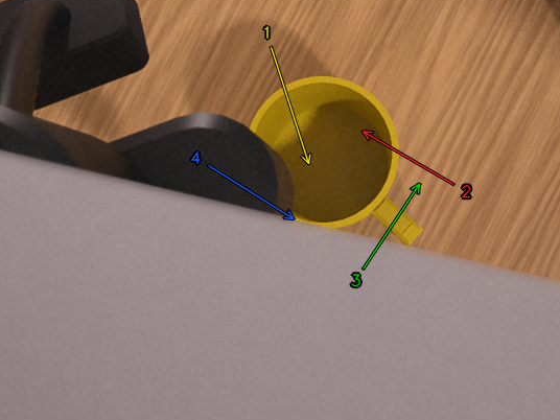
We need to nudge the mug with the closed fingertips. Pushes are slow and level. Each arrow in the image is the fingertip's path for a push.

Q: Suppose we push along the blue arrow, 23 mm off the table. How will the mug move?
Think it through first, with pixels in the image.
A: The push goes from (208, 165) to (293, 218).
In the image, it goes mostly right.
The center of mass is at (334, 166).
The push's line passes below the center of mass.
Pushing right, below the center of mass, turns it counterclockwise.
Answer: It slides, and turns counterclockwise by about 30° (seen from above).
